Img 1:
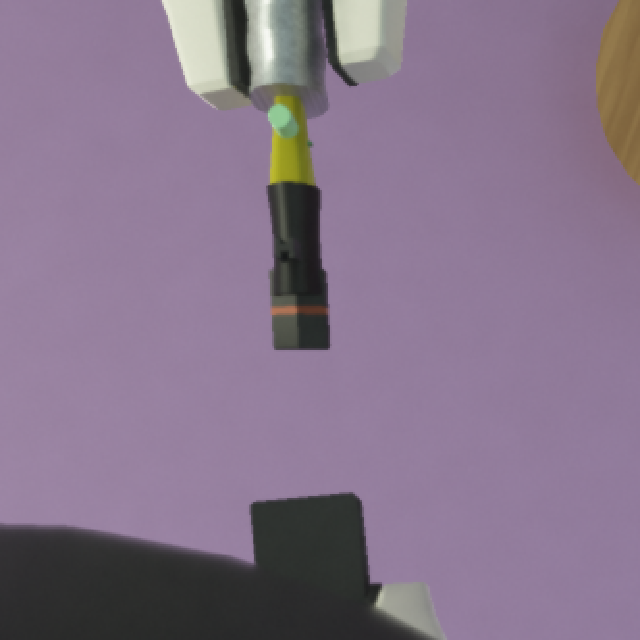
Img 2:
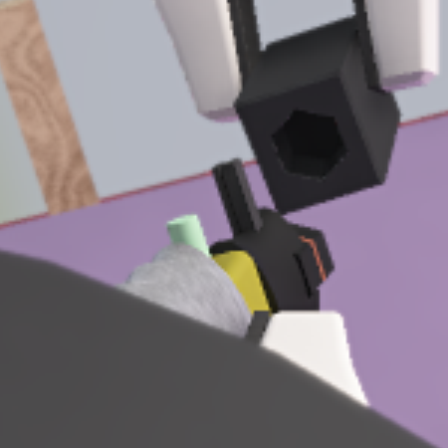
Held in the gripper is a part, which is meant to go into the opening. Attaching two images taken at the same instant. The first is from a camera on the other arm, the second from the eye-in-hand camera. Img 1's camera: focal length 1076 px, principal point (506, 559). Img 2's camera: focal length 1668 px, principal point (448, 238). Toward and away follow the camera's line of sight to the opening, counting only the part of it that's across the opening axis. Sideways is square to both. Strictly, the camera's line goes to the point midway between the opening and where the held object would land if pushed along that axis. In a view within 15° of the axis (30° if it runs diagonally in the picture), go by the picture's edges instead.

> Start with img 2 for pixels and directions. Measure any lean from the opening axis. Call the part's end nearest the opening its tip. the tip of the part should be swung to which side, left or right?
left

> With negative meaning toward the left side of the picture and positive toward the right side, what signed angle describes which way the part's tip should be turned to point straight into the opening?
-8.6°

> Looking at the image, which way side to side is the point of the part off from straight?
Right

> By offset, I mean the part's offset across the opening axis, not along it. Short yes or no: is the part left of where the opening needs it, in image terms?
No

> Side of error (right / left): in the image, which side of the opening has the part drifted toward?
Right

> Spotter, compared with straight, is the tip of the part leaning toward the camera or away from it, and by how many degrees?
Away from the camera, 4.7°

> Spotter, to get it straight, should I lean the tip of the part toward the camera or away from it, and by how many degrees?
Toward the camera, 4.7°

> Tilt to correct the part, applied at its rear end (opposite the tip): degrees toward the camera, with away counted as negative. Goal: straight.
-4.7°

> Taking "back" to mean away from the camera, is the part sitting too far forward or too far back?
too far back

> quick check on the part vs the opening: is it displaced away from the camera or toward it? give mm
away from the camera, 4.1 mm
